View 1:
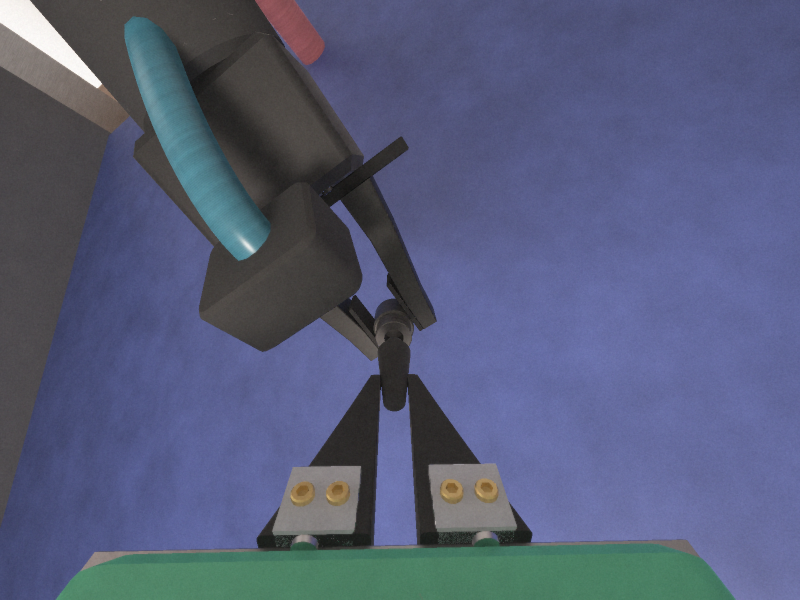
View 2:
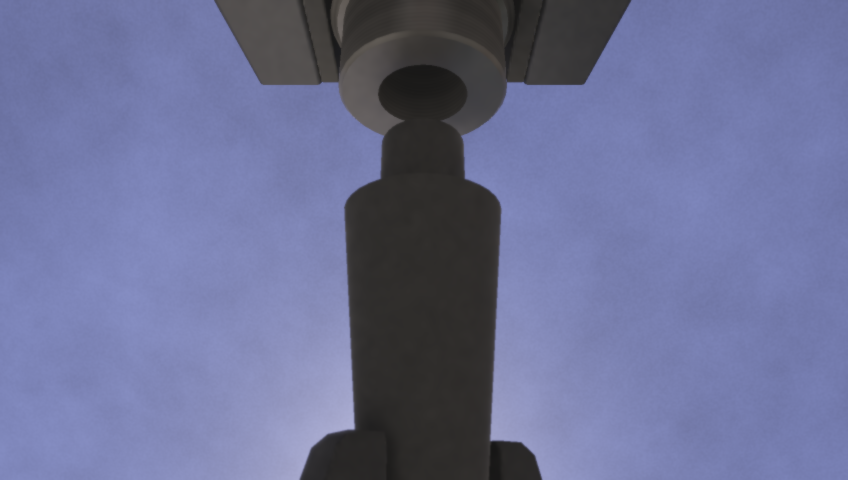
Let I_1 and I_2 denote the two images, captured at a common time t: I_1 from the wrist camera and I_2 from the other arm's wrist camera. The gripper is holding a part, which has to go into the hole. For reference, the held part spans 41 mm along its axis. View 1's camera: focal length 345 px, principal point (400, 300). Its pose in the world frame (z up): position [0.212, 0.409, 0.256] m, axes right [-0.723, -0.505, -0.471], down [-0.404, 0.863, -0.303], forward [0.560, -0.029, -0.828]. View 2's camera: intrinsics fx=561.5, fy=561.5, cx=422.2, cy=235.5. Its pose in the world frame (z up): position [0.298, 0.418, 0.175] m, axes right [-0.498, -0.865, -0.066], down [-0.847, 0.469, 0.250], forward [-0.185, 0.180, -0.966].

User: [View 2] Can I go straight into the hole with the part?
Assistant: Yes. It's lined up and straight, so guide it straight in.
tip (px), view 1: (394, 344)
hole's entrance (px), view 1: (393, 338)
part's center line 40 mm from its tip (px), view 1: (394, 400)
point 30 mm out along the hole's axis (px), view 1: (394, 374)
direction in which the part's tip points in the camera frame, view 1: [-0.02, -0.38, 0.92]
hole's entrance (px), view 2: (422, 96)
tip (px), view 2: (422, 142)
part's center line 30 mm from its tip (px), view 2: (422, 462)
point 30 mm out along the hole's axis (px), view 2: (422, 385)
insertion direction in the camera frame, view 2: [0.00, -0.90, 0.43]
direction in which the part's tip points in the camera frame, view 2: [0.00, -0.90, 0.43]
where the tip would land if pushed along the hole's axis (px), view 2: (422, 96)
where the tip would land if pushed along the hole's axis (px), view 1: (393, 338)
